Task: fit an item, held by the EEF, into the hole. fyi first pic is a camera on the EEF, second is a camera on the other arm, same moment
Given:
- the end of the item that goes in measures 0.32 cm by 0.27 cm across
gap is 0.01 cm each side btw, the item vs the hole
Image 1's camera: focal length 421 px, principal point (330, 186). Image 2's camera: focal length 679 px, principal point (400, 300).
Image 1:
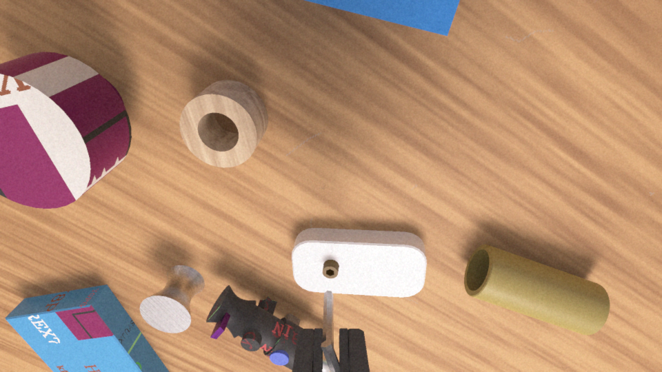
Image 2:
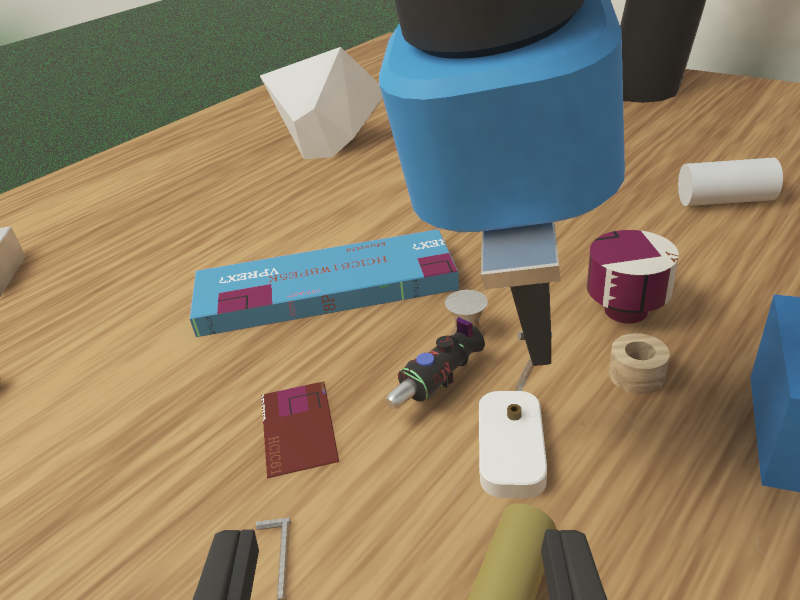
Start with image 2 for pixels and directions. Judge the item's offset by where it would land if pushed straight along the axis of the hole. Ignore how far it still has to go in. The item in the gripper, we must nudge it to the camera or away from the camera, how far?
Away from the camera, 0.8 mm.
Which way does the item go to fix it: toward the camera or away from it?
Away from the camera, 0.8 mm.
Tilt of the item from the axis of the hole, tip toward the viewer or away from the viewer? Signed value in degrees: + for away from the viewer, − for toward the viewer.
+6
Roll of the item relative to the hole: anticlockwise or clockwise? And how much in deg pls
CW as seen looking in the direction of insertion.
Can't tell exactly from this view: somewhere between 7 deg clockwise and 23 deg anticlockwise. A closer look or another angle would help.
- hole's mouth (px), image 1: (330, 272)
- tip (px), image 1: (328, 294)
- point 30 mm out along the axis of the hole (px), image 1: (319, 340)
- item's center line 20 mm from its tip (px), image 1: (328, 326)
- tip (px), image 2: (518, 388)
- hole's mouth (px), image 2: (514, 408)
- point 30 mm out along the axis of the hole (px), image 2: (514, 352)
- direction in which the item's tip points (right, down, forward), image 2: [-0.21, 0.71, 0.68]
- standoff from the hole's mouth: 12.1 mm
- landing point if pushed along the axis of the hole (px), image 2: (517, 410)
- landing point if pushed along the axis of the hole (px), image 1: (332, 269)
